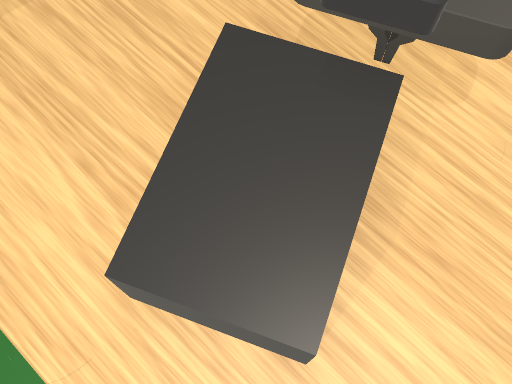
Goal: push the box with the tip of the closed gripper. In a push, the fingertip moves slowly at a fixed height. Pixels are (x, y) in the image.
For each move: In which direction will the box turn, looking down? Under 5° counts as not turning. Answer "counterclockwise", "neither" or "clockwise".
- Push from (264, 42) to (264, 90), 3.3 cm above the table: neither
